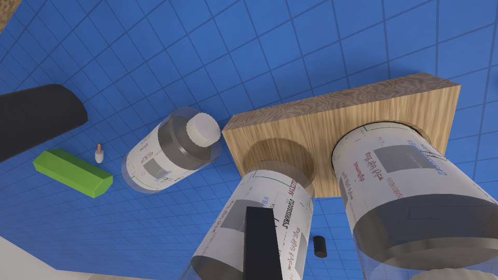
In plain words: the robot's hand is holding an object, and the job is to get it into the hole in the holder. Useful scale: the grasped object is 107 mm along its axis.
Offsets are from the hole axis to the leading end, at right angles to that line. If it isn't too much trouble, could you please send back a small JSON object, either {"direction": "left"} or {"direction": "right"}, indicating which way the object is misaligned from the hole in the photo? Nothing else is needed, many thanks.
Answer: {"direction": "right"}

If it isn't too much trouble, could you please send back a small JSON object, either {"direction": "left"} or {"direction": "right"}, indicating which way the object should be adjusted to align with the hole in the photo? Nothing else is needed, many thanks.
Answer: {"direction": "left"}

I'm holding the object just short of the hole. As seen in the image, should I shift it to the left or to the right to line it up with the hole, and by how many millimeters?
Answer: To the left, 2 mm

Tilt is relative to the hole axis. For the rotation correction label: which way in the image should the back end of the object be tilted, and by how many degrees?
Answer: Right, 11°

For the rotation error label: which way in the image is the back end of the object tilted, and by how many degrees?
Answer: Left, 11°

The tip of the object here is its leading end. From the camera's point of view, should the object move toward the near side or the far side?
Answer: Toward the near side.
